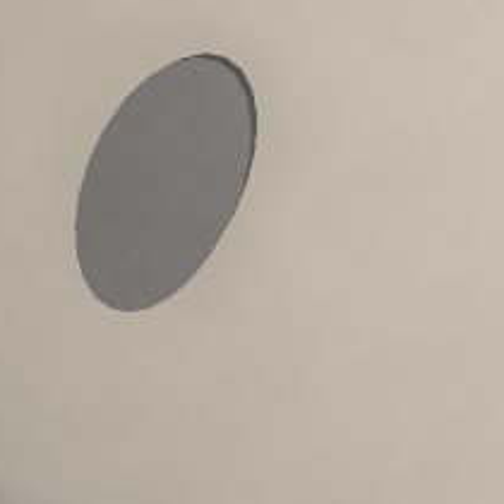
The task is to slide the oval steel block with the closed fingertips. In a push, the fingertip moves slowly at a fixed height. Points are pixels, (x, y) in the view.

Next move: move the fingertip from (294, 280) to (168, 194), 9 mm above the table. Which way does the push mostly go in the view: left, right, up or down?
left

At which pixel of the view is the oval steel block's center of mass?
(162, 186)

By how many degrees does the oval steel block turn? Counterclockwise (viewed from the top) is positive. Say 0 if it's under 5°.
0
